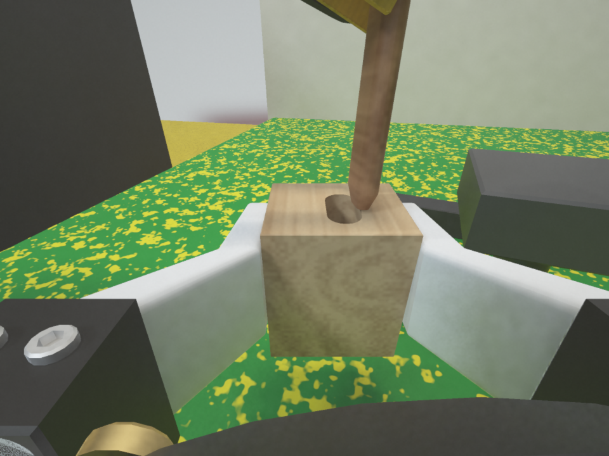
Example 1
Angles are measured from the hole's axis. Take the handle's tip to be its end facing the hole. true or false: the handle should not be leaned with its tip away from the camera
false
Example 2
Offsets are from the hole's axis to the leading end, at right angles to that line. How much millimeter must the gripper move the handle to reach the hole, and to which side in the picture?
3.9 mm to the left
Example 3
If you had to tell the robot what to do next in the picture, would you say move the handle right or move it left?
I'd say move it left.
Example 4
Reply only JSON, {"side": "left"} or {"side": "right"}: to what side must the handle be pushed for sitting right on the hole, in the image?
{"side": "left"}
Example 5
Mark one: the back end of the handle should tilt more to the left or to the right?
left
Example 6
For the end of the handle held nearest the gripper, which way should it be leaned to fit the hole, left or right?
left
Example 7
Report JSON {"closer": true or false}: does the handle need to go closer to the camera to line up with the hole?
{"closer": true}
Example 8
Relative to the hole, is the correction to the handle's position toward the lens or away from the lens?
Toward the lens
